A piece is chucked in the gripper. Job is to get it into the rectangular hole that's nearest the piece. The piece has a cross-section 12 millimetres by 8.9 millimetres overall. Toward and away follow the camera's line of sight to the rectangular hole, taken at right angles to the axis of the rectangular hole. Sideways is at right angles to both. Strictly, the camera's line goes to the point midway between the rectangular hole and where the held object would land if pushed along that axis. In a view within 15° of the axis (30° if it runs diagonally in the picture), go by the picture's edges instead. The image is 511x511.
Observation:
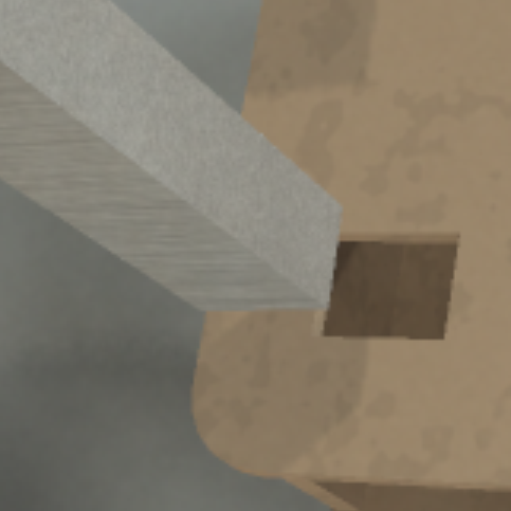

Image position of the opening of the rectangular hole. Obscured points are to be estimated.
(385, 285)
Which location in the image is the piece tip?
(272, 260)
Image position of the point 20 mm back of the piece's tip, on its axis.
(143, 161)
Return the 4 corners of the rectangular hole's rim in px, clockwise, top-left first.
(328, 233), (460, 233), (444, 339), (311, 336)
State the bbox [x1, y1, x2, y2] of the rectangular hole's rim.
[311, 233, 460, 339]
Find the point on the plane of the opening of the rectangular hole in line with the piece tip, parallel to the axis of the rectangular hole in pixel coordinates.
(343, 320)
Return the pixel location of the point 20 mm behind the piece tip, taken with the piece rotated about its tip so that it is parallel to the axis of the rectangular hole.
(152, 159)
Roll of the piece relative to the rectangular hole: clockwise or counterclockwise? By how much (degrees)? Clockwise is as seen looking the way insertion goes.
1° counterclockwise
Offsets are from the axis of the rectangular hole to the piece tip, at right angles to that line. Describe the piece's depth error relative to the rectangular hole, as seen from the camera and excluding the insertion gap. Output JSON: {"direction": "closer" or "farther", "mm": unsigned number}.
{"direction": "farther", "mm": 1}
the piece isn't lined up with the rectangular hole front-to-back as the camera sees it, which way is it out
back, away from the camera
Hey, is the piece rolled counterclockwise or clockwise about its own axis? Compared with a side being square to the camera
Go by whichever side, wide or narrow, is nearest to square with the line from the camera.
counterclockwise
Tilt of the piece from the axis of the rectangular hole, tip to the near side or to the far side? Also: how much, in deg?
2° to the near side
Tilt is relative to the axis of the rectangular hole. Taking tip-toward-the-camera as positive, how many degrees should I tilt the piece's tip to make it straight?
-2 degrees
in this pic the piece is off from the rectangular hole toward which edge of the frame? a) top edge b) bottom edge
b
